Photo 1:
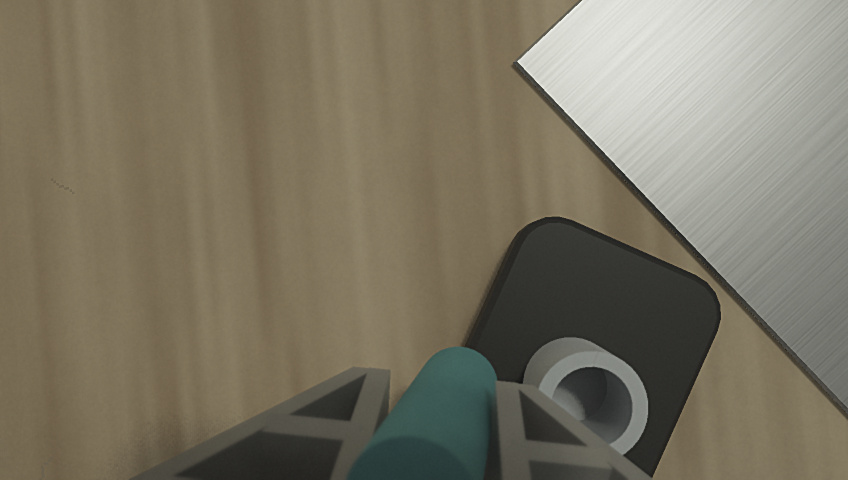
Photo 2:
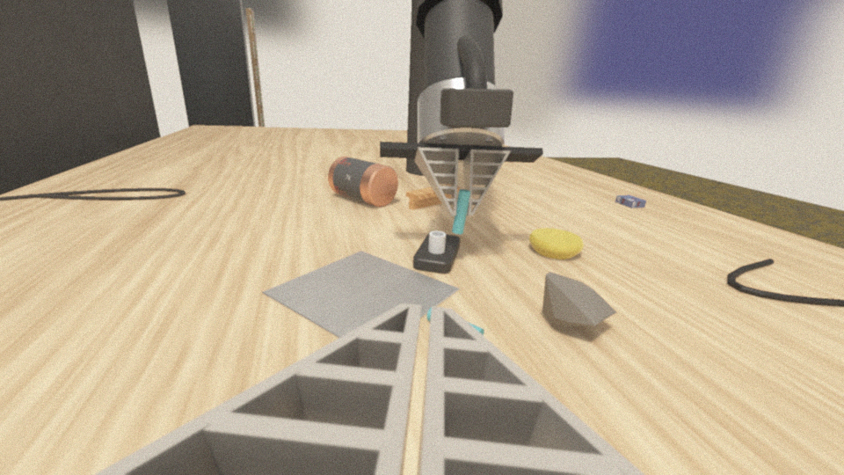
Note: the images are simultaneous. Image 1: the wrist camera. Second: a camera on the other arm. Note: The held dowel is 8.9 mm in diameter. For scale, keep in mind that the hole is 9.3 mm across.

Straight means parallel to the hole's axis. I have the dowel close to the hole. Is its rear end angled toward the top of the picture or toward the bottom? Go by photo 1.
Bottom
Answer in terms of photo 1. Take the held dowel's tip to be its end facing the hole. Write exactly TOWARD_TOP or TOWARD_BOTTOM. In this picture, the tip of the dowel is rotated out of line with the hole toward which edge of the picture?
TOWARD_TOP
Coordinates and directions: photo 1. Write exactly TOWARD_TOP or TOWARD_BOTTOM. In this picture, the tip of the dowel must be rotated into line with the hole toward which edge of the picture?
TOWARD_BOTTOM
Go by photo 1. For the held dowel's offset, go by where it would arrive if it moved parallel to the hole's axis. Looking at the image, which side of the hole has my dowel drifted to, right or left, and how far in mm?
Left, 15.2 mm
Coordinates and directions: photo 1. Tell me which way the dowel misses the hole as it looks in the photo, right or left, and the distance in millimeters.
Left, 15.2 millimeters
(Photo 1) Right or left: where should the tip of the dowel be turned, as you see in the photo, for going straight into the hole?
left
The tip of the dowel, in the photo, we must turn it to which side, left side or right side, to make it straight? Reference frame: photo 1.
left
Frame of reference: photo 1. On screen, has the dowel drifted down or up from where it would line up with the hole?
Up
